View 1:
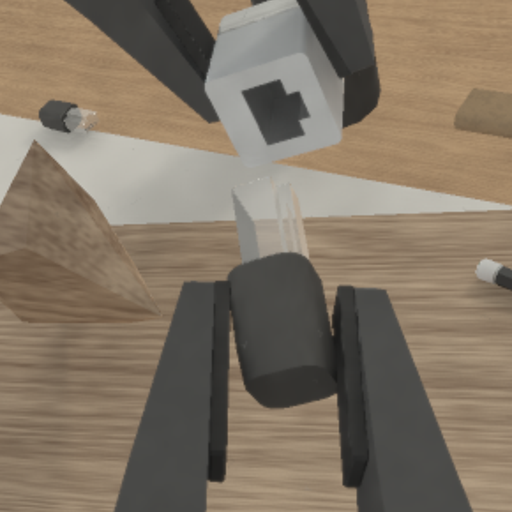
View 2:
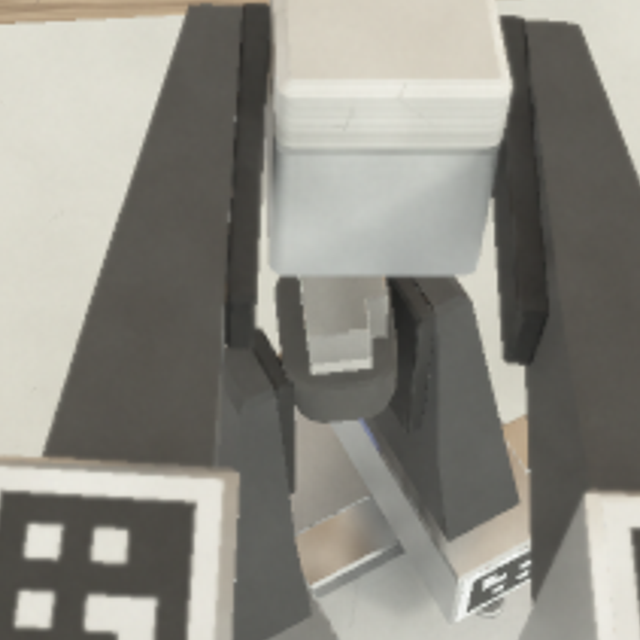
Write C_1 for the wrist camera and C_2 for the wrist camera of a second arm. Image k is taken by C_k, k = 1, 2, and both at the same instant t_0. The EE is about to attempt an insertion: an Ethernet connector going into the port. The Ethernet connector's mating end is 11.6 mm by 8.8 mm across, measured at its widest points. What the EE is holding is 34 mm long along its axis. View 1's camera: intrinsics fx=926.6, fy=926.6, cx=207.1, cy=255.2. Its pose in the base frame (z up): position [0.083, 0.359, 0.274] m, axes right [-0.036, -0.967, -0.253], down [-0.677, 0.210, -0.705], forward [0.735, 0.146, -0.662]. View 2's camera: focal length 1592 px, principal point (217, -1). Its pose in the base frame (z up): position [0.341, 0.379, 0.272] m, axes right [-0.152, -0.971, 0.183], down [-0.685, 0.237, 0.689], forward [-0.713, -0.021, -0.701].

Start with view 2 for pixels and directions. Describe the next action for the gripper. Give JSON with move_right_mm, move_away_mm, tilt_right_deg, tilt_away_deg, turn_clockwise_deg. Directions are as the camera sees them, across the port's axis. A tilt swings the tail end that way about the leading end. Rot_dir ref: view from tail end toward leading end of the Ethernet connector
{"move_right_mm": 2.5, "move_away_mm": -3.5, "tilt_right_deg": -3, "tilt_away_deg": -21, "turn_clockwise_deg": -4}
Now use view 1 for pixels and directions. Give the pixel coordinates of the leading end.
(261, 199)
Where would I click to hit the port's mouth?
(273, 113)
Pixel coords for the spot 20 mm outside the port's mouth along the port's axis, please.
(263, 184)
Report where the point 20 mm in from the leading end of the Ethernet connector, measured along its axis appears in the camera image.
(279, 306)
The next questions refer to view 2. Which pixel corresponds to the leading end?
(331, 280)
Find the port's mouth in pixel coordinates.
(366, 191)
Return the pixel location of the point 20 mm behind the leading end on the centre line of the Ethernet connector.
(336, 332)
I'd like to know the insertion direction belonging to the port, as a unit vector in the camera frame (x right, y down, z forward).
[0.01, -0.74, -0.68]
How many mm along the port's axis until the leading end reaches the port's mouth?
18.5 mm
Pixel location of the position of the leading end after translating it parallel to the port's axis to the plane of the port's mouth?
(342, 161)
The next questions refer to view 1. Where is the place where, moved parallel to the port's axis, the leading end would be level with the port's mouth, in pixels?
(271, 133)
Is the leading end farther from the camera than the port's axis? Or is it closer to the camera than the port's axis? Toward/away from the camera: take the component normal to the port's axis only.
farther
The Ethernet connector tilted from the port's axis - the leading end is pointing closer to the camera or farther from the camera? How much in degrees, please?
15.1 degrees closer
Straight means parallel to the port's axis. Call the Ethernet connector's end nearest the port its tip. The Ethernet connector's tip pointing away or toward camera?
toward
